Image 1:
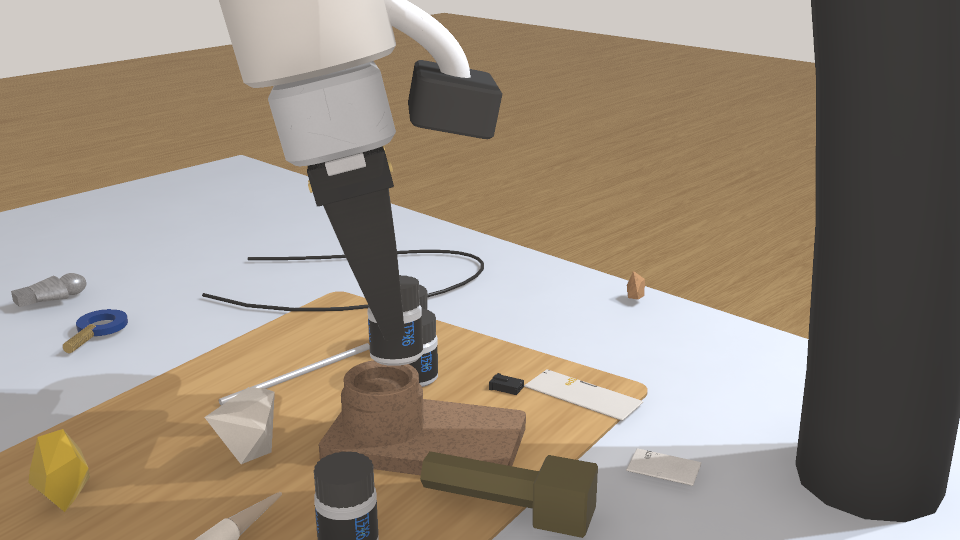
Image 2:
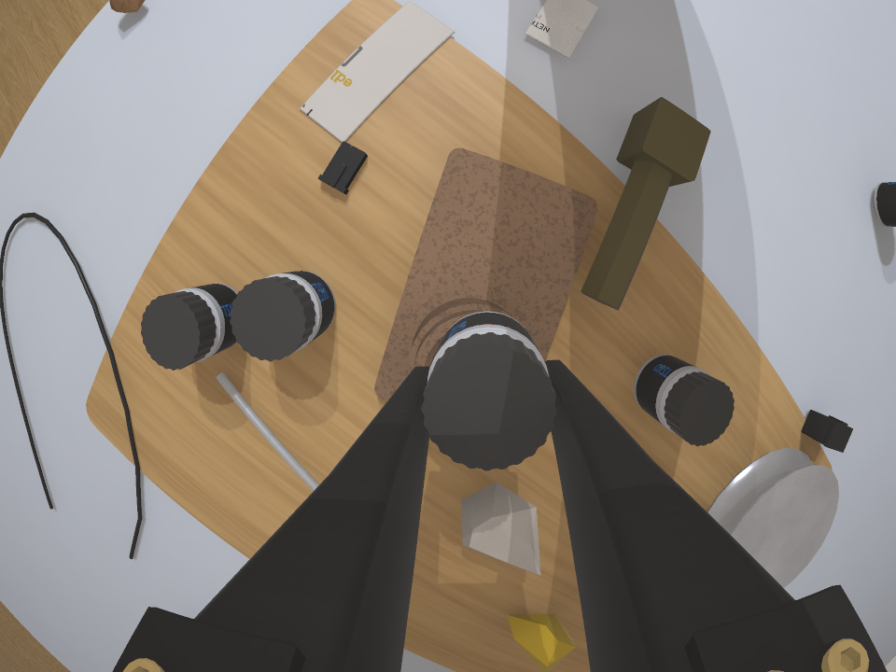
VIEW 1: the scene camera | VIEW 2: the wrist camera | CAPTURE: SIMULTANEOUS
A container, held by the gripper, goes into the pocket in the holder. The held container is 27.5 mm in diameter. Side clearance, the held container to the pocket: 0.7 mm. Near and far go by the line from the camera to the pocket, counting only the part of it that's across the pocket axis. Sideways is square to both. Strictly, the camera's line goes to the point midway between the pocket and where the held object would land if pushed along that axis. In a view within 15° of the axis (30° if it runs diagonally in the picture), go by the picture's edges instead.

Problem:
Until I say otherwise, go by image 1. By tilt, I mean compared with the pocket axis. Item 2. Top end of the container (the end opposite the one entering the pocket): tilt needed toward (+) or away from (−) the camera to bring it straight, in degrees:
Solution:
6.3°
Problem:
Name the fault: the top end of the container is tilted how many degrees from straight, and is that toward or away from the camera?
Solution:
6.3 degrees away from the camera
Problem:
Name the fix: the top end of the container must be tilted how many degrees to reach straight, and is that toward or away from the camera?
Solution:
6.3 degrees toward the camera
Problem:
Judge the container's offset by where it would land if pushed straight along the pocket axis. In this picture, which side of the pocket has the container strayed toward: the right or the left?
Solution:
It has strayed toward the right.
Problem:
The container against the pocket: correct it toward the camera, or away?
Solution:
away
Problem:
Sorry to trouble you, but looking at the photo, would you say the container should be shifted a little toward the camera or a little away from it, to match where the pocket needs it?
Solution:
away
